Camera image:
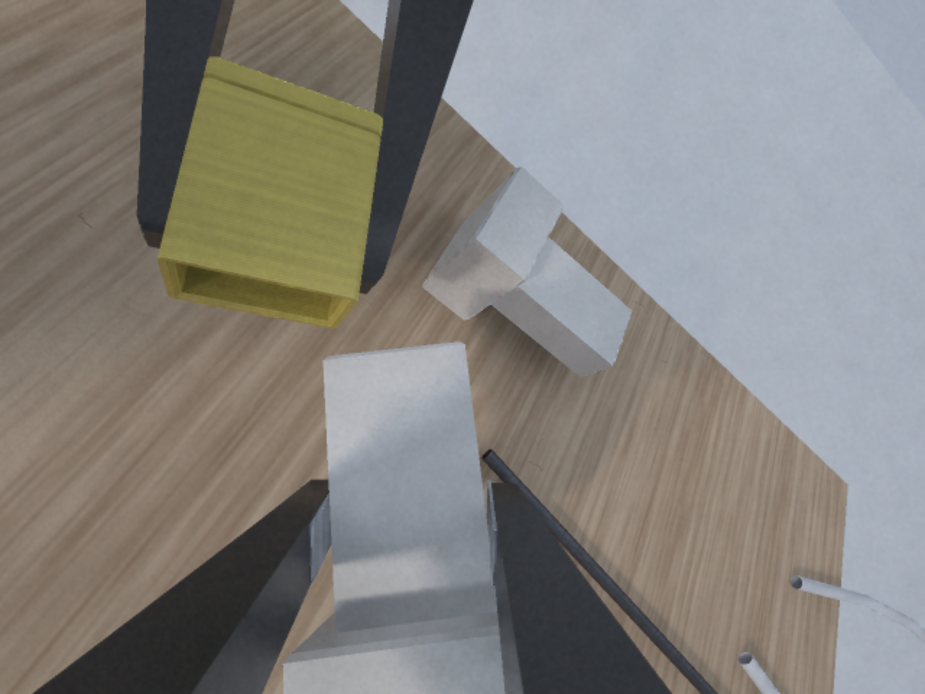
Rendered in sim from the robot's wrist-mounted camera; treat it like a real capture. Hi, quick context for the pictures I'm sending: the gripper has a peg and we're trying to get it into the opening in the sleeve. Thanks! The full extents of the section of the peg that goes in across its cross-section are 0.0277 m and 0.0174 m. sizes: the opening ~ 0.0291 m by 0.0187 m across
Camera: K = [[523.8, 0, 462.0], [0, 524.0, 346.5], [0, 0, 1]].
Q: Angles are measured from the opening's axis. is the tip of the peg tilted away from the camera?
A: yes
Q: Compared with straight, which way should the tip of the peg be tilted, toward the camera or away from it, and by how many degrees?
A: Toward the camera, 4°
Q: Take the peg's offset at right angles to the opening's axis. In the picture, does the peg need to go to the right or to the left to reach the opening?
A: It needs to go to the left.
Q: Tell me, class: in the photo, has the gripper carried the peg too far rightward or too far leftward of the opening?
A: It has carried it too far rightward.
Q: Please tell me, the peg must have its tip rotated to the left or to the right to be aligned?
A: To the right.
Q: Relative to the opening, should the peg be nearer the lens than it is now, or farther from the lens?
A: Nearer
